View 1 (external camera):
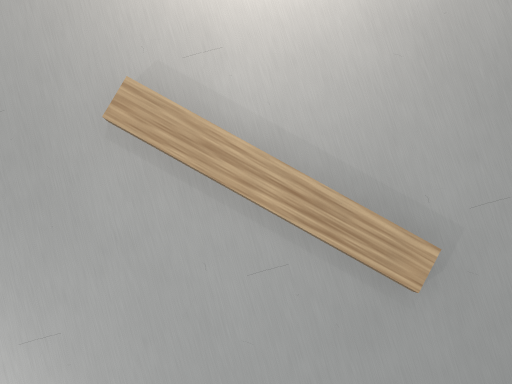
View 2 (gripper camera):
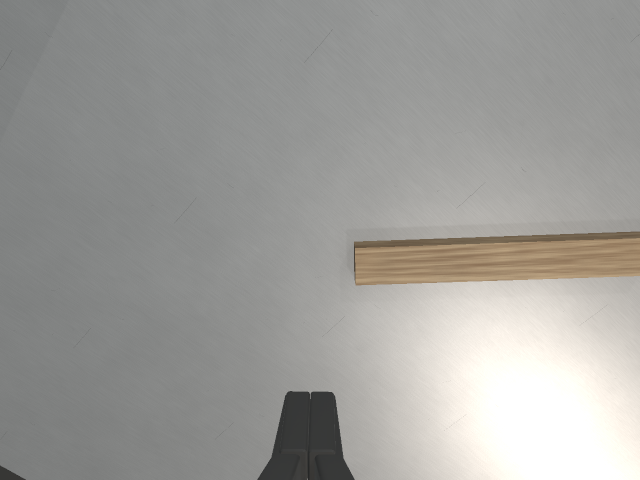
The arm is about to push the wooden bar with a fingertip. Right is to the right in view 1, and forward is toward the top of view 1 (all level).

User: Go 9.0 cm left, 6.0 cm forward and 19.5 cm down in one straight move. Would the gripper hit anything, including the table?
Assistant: Yes
